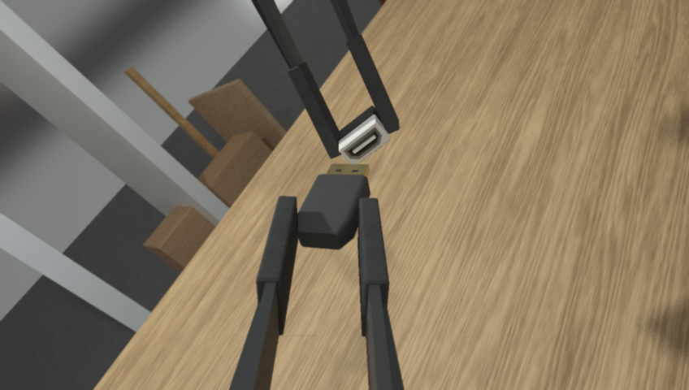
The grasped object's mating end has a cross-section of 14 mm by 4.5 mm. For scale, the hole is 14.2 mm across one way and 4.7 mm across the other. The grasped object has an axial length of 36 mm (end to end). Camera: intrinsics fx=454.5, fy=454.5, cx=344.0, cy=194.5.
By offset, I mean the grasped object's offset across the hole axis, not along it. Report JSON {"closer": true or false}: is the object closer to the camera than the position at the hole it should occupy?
{"closer": true}
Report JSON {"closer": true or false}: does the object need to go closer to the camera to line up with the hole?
{"closer": false}
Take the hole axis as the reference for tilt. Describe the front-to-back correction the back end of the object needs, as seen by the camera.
Leaning toward the camera
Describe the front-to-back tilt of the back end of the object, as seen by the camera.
Leaning away from the camera
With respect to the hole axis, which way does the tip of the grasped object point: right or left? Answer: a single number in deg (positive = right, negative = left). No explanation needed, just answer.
+17.5
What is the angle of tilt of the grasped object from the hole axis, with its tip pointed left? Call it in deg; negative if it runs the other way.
-17.5
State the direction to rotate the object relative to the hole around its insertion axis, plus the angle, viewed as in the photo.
counterclockwise, 29.7°
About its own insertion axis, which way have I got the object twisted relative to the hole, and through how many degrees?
Clockwise, through 29.7 degrees.
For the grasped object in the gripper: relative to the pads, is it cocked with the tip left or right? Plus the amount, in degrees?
right, 16.1°
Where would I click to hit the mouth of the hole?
(364, 145)
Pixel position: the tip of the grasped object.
(351, 168)
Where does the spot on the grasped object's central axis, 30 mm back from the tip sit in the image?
(325, 226)
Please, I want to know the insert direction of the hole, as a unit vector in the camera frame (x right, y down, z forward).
[0.00, -0.47, 0.88]
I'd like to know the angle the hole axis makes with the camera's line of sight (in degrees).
21.9°
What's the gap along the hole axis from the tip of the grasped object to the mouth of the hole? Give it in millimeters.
26.2 mm
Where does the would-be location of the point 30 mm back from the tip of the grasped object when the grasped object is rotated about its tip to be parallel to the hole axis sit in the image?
(352, 210)
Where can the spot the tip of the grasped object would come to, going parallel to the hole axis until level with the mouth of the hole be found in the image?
(350, 141)
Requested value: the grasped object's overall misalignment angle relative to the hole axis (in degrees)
21.4°
